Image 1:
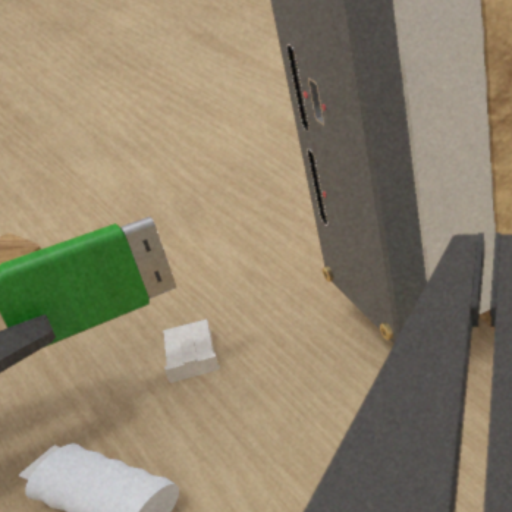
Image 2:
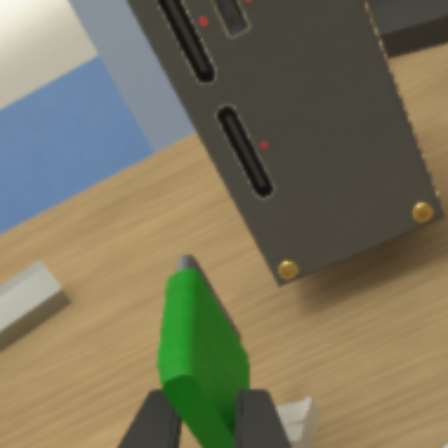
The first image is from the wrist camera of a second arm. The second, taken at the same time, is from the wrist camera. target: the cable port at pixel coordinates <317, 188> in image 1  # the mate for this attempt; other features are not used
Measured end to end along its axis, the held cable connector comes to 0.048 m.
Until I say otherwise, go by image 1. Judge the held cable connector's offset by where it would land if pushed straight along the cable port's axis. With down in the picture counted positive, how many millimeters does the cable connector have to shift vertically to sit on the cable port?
-3.1 mm
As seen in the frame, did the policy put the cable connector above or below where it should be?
Below
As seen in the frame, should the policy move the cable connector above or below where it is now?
Above
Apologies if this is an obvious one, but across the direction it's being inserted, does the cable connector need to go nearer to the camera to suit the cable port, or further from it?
nearer
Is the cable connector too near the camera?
No
